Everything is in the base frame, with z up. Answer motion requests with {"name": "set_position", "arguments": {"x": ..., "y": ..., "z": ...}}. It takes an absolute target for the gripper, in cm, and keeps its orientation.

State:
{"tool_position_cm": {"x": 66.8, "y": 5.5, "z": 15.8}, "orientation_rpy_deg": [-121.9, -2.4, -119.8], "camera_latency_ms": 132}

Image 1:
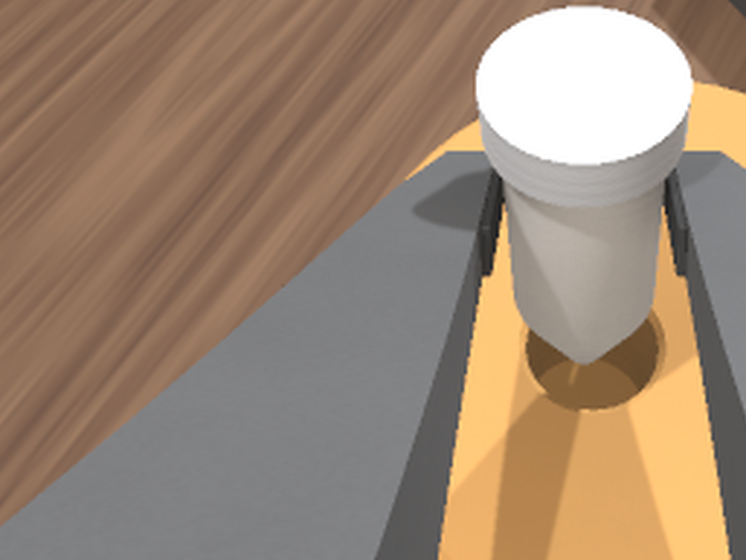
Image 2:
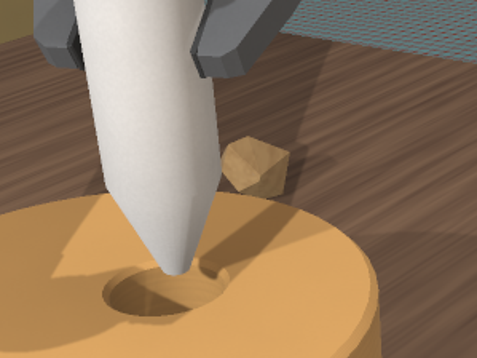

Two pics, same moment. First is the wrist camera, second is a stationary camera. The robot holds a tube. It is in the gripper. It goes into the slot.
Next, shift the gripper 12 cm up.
{"name": "set_position", "arguments": {"x": 66.8, "y": 5.5, "z": 27.8}}
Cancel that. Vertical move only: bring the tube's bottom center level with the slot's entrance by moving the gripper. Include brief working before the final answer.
Now at {"x": 66.8, "y": 5.5, "z": 15.8}
Move by {"x": 0.0, "y": 0.0, "z": -0.3}
x: 66.8 + 0.0 = 66.8
y: 5.5 + 0.0 = 5.5
z: 15.8 - 0.3 = 15.5
So: {"name": "set_position", "arguments": {"x": 66.8, "y": 5.5, "z": 15.5}}
